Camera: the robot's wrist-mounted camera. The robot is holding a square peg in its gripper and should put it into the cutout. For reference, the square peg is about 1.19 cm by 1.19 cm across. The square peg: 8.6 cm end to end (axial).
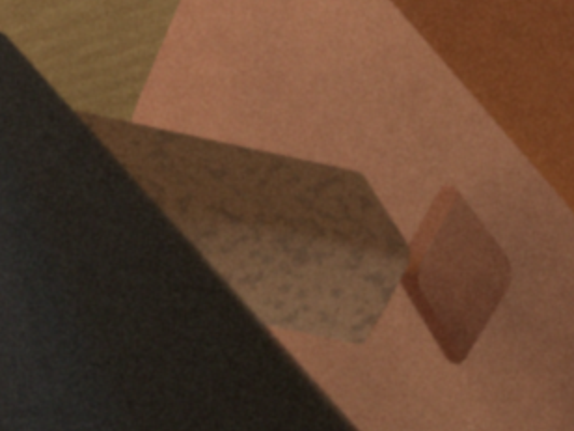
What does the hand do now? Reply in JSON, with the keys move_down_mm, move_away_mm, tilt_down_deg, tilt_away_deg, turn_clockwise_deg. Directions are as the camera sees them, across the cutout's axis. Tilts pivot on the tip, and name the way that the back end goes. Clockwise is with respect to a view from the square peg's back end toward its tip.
{"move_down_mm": -0.3, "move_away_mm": 0.0, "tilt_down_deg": 0, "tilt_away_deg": 0, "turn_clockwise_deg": 0}

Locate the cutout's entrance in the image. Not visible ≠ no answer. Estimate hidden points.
(451, 271)

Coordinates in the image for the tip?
(363, 256)

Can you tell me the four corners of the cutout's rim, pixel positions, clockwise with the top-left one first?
(447, 175), (518, 271), (456, 374), (393, 272)

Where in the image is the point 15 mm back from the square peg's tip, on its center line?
(213, 224)

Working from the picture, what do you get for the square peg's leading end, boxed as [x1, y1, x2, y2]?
[318, 174, 414, 343]

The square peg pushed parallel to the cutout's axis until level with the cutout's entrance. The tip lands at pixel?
(451, 275)

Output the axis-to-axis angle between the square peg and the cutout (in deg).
0.1°
